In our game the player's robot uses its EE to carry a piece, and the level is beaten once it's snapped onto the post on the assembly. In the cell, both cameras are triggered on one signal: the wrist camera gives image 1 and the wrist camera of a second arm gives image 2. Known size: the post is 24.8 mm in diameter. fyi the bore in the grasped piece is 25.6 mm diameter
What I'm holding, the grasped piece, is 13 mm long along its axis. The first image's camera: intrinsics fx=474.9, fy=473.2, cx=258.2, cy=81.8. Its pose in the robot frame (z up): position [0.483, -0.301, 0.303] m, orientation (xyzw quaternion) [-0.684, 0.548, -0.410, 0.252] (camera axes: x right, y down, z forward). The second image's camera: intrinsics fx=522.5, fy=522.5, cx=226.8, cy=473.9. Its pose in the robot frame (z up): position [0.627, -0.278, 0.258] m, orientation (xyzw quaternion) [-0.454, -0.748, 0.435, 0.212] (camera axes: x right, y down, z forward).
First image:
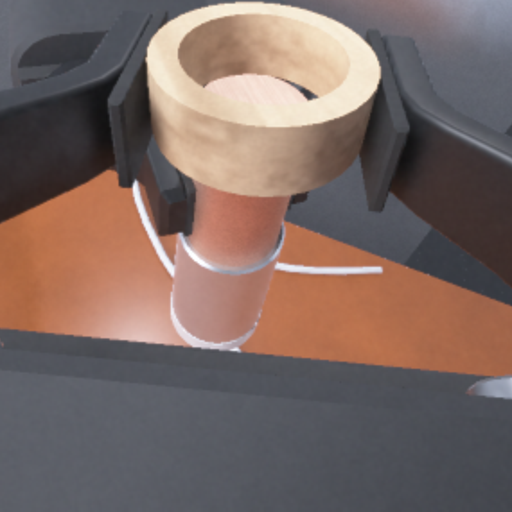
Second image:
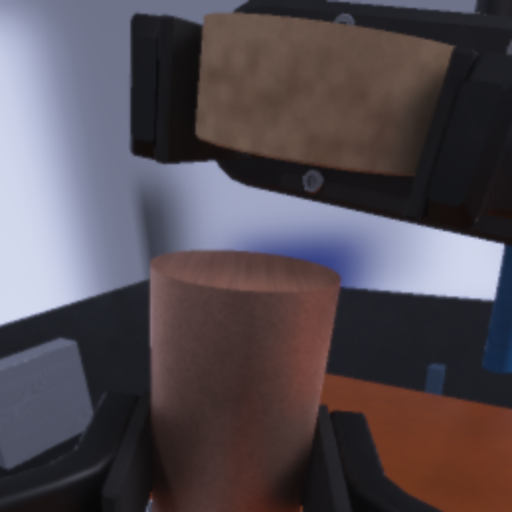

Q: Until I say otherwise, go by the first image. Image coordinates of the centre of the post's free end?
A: (256, 108)

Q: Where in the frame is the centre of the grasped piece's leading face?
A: (258, 118)

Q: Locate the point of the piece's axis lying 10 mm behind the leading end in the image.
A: (263, 67)

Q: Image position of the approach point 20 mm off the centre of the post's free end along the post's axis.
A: (272, 27)

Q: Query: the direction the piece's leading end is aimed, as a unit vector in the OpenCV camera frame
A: [-0.07, 0.82, 0.57]

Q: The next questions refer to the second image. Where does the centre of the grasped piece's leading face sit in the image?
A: (314, 152)

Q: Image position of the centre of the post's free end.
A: (245, 267)

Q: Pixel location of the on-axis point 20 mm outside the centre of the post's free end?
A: (261, 76)

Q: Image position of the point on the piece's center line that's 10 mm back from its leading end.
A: (331, 64)

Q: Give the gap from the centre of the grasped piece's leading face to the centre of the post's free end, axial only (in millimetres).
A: 13.2 mm

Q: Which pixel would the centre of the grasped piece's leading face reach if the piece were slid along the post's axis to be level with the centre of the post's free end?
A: (301, 251)

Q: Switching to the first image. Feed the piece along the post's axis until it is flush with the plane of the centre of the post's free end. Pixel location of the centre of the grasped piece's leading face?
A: (246, 171)

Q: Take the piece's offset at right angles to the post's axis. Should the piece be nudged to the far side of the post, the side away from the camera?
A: Yes

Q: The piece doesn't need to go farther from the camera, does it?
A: Yes, it does.

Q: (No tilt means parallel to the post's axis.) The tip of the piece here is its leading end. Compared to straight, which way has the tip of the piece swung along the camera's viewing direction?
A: Toward the camera

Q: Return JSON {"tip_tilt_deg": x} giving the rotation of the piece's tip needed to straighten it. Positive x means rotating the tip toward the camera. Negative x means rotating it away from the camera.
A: {"tip_tilt_deg": -2.0}

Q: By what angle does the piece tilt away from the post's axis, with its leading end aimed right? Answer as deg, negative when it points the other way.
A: +5.0

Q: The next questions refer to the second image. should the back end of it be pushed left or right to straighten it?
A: left

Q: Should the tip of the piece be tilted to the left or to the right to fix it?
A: The tip should be tilted to the right.
